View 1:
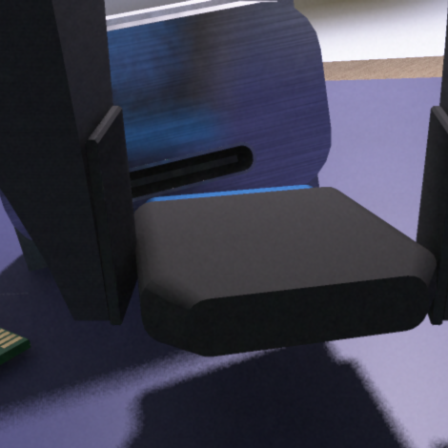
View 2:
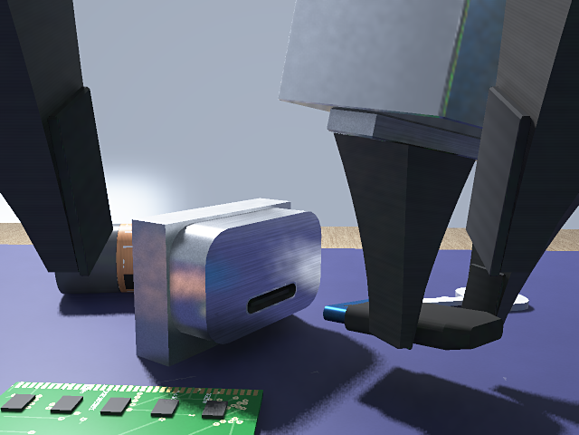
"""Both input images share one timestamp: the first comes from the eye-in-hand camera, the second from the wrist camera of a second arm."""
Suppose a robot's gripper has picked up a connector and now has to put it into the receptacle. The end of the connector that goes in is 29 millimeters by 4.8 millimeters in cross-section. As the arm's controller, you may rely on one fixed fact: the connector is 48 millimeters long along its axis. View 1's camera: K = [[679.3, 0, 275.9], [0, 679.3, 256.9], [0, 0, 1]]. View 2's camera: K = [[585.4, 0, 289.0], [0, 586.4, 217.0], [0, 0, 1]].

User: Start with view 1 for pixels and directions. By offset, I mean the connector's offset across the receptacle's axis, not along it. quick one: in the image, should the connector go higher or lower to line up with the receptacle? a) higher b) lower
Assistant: b
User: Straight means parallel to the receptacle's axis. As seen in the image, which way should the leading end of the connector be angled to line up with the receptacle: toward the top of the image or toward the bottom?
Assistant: top
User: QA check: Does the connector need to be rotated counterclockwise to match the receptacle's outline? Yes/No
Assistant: Yes
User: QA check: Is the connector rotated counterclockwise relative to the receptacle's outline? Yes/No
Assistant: No
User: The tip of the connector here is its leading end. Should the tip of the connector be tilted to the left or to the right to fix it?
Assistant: The tip should be tilted to the left.
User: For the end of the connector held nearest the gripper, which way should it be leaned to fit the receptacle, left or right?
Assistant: right
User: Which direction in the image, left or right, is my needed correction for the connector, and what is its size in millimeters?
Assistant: Left, 2.0 mm
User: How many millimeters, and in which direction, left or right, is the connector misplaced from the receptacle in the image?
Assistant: 2.0 mm, right
